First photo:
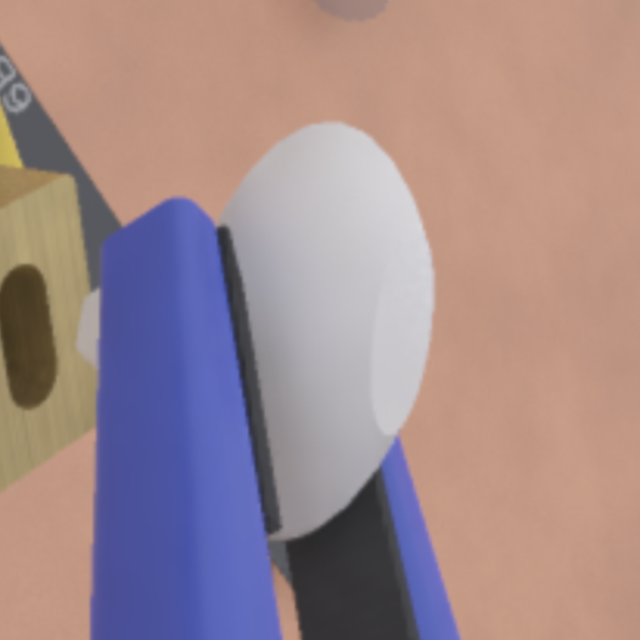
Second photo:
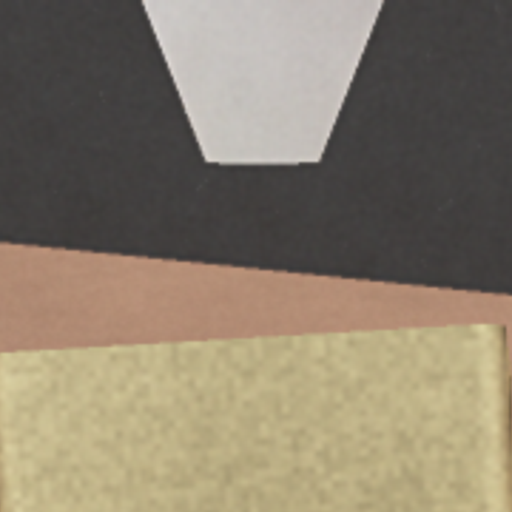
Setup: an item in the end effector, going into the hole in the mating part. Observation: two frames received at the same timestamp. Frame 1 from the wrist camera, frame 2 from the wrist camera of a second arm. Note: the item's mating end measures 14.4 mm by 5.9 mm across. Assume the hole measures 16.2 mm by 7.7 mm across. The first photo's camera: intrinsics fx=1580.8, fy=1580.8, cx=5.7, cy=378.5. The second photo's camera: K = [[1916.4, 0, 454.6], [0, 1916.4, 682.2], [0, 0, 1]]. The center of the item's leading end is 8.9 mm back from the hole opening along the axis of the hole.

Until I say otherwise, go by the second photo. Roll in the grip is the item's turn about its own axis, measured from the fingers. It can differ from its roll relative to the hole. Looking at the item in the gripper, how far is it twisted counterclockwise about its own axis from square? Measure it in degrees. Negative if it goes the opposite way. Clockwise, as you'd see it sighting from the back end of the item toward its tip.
+21.8
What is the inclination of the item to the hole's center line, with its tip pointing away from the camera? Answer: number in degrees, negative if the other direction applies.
+13.2
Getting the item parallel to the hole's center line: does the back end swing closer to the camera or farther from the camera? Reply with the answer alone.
farther
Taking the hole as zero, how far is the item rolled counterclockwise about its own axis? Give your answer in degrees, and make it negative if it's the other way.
-34.2
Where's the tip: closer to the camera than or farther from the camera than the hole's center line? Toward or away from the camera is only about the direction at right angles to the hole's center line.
closer
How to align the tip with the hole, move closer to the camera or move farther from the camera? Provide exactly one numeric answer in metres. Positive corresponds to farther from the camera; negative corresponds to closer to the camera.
+0.003
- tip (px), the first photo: (89, 325)
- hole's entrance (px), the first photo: (27, 337)
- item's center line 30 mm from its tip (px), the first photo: (320, 330)
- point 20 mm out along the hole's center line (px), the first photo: (181, 375)
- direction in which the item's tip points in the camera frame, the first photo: [-0.61, -0.04, 0.79]
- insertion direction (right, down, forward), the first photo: [-0.73, -0.20, 0.65]
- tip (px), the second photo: (263, 161)
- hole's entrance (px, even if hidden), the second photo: (286, 365)
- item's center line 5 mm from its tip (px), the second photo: (264, 44)
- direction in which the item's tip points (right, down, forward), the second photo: [-0.04, 0.95, 0.31]
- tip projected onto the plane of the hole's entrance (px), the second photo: (276, 361)
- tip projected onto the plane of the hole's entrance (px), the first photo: (23, 310)
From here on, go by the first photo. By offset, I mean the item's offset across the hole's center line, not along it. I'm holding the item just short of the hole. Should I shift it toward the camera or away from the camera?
I should shift it away from the camera.
